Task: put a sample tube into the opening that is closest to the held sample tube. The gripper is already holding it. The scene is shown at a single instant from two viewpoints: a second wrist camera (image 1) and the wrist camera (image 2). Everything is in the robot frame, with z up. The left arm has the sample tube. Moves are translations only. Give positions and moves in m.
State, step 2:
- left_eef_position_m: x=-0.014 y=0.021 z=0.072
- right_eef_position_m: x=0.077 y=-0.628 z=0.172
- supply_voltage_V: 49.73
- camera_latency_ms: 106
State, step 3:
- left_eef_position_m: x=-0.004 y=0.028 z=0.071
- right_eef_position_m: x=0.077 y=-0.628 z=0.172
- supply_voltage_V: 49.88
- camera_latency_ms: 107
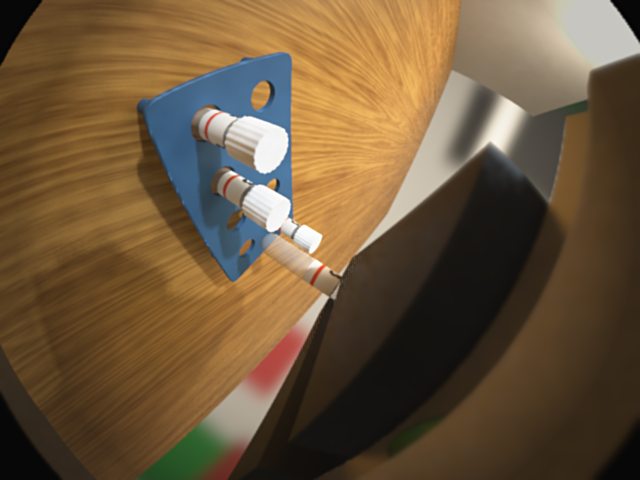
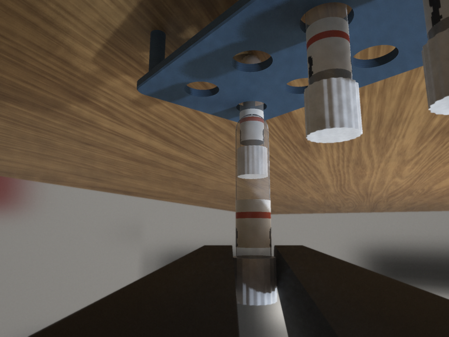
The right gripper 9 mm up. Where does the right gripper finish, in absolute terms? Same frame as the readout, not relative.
x=0.077 y=-0.628 z=0.181
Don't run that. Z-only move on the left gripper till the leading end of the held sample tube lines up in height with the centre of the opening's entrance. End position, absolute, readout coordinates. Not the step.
x=-0.004 y=0.028 z=0.056
